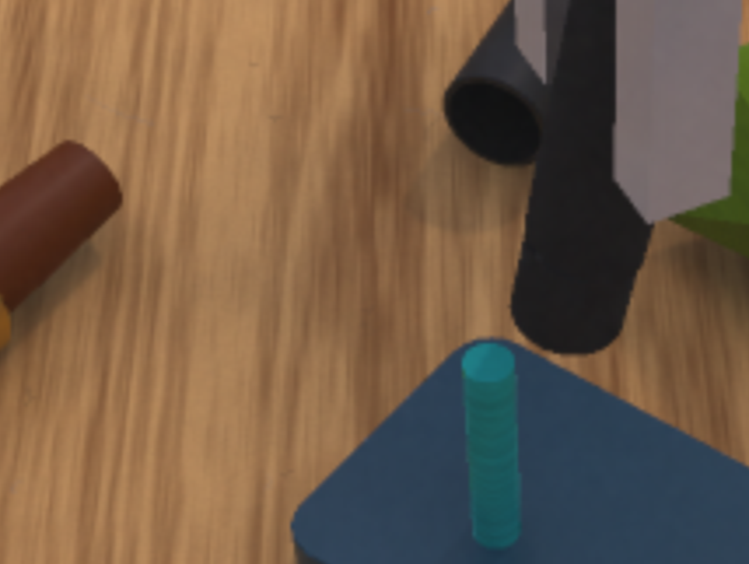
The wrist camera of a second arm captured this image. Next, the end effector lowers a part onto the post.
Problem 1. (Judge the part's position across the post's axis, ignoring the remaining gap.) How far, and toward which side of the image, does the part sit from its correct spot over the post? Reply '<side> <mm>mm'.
right 10mm
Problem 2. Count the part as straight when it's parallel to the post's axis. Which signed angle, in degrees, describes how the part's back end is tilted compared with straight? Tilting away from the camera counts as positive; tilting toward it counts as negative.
-4°
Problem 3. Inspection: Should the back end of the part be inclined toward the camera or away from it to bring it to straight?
The back end should be inclined 4° away from the camera.
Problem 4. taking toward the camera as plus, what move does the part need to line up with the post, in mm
+4 mm
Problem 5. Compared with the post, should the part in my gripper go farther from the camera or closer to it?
It should go closer to the camera.
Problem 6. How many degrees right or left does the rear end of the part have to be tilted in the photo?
9° left.
